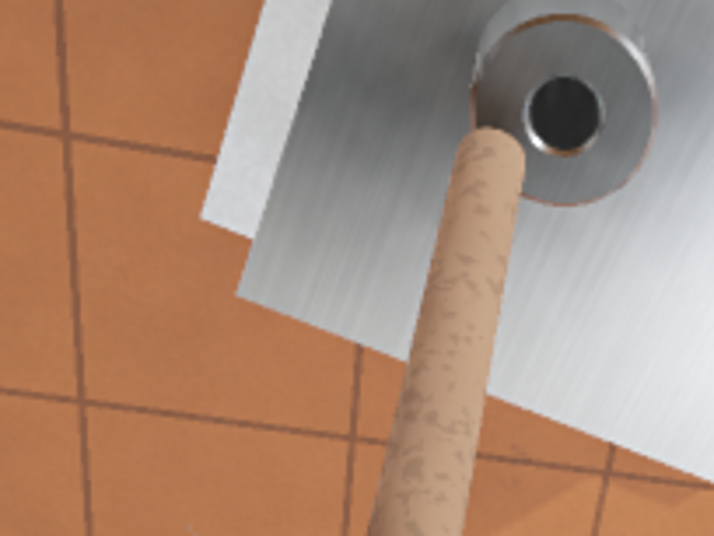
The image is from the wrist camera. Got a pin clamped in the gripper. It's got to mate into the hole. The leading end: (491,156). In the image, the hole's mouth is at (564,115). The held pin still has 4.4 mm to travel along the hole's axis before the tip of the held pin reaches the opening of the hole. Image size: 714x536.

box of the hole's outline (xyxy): [528, 78, 600, 152]
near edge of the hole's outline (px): (565,78)
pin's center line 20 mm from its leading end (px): (450,360)
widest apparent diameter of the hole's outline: 74 px
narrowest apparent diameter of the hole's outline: 71 px
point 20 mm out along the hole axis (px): (570,223)
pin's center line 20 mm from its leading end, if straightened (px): (479,279)
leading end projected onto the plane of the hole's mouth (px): (493,135)
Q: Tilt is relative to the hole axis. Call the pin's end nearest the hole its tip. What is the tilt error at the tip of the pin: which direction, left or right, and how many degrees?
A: Right, 5°
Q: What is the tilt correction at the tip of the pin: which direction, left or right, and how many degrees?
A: Left, 5°
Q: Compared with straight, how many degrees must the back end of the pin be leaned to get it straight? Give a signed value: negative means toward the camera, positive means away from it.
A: -15°
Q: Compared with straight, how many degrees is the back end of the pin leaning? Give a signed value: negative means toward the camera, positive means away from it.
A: +15°
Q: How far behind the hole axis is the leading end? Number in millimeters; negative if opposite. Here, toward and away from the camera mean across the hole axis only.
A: +2
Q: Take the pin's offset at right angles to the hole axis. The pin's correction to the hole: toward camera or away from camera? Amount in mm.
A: Toward camera, 2 mm.
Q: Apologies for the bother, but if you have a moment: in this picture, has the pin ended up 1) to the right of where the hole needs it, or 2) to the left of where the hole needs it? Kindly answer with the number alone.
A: 2
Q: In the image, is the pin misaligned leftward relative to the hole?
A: Yes
